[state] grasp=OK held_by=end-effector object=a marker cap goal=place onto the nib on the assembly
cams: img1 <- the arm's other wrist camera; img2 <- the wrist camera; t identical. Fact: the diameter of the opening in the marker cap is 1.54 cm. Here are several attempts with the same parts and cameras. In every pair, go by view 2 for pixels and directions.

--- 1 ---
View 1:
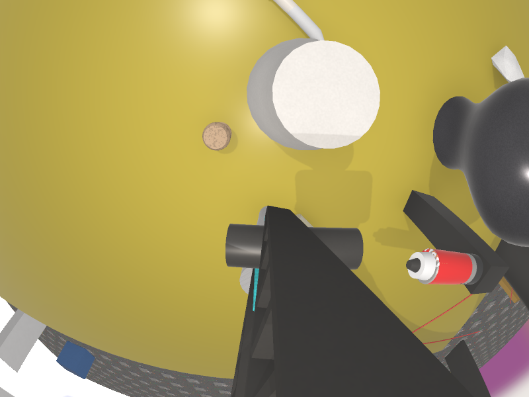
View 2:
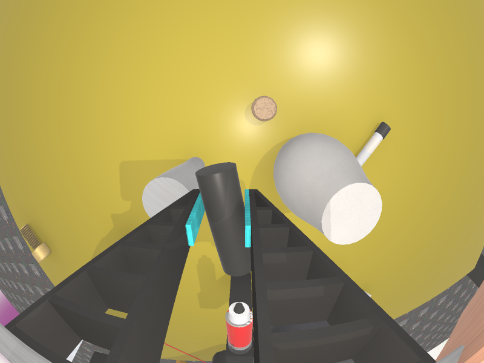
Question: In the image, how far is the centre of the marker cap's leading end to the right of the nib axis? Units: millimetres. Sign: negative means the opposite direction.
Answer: 0.5
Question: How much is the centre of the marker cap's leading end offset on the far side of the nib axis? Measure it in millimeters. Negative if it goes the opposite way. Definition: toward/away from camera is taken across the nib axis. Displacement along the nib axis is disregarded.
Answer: 6.8
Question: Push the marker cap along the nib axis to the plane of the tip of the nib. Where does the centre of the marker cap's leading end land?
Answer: x=239, y=296

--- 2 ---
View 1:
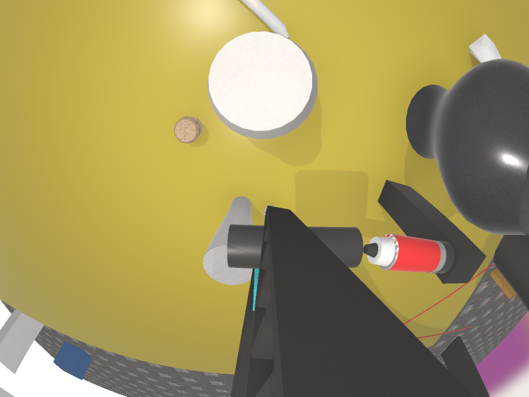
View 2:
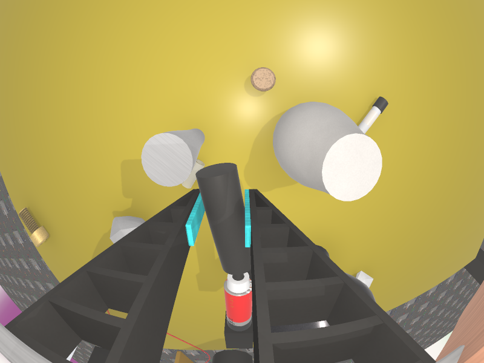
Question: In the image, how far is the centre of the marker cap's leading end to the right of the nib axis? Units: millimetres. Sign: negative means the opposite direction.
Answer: 0.2
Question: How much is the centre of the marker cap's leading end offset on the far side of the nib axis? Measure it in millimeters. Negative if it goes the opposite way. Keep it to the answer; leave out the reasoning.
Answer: -0.1
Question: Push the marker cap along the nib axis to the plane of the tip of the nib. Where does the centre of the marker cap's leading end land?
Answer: x=238, y=270

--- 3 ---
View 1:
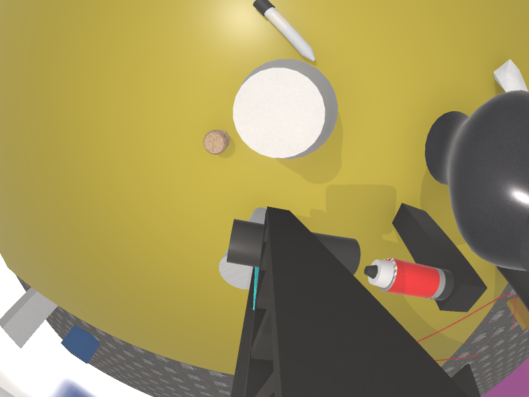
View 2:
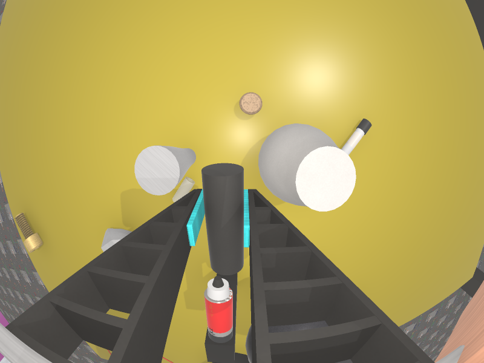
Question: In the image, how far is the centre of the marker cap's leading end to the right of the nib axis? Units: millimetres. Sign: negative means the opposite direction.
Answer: 5.5
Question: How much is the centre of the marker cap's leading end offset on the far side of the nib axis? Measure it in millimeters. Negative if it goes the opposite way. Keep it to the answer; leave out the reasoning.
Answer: -1.7
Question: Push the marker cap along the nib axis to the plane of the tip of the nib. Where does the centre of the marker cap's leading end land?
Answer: x=227, y=279
